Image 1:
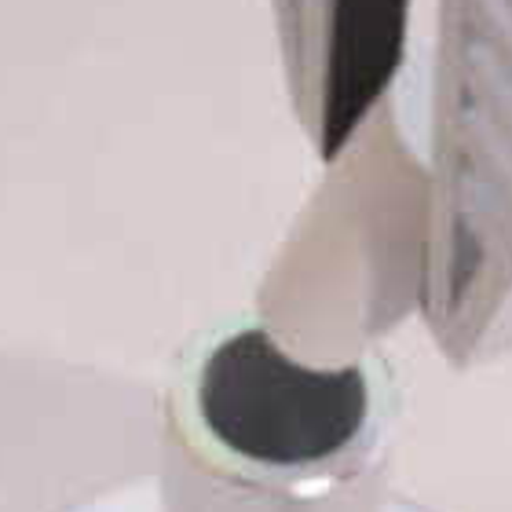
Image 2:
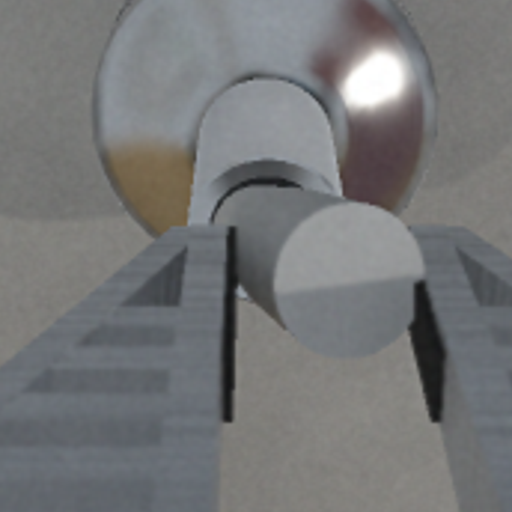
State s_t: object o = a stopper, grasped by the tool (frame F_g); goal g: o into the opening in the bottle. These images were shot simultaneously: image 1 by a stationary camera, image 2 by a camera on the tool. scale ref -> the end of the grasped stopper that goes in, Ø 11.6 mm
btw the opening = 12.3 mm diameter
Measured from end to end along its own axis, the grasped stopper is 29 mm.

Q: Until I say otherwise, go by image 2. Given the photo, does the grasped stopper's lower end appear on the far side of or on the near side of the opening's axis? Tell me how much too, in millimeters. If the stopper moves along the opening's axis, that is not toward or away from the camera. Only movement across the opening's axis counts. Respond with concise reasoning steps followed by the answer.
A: Image 2: tip at (257, 231), opening at (267, 232)
Image 1: tip at (315, 313), opening at (282, 394)
Let g be the gap along the axis, d the offset away from image 2's camera, and s the offset to the right in image 2
s ≈ -1.0 mm
In image 2 it looks 0.0 mm out along the axis: 0.38 g + 0.93 d + 0.01 s = 0.0
In image 1 it looks 5.9 mm out along the axis: 0.6 g - 0.42 d - 0.68 s = 5.9
Solving: g = 6.8 mm, d = -2.8 mm
Answer: Near side, 2.8 mm
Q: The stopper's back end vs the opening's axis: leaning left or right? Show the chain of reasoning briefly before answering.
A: Tip at (257, 231)
20 mm back along its center line: (317, 263)
If it were straight, that would be at (257, 321)
The difference has a component of 60.0 px right
At about 11.88 px/mm, that's 60.0 / 11.88 = 5.1 mm
Its back end leans asin(5.1 / 20) = 15° that way, so its tip points left
Answer: Right
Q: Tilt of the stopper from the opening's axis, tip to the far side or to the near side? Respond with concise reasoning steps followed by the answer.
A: Tip at (257, 231)
20 mm back along its center line: (317, 263)
If it were straight, that would be at (257, 321)
The difference has a component of 50.5 px to the near side
At about 10.82 px/mm, that's 50.5 / 10.82 = 4.7 mm
Its back end leans asin(4.7 / 20) = 14° that way, so its tip points to the far side
Answer: Far side
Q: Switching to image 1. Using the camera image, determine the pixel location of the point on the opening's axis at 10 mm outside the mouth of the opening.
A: (289, 310)
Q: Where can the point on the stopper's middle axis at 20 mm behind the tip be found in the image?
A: (424, 179)
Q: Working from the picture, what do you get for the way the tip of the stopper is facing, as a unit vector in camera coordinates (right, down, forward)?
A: [-0.34, 0.57, 0.75]
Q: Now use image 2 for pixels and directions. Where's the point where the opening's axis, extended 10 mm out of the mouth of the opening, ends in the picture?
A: (268, 270)
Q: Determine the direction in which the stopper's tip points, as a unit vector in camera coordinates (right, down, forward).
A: [-0.25, -0.10, 0.96]
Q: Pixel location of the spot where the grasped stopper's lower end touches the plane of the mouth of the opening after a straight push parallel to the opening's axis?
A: (257, 207)
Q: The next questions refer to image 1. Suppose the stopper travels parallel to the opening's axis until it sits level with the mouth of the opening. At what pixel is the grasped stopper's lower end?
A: (309, 370)
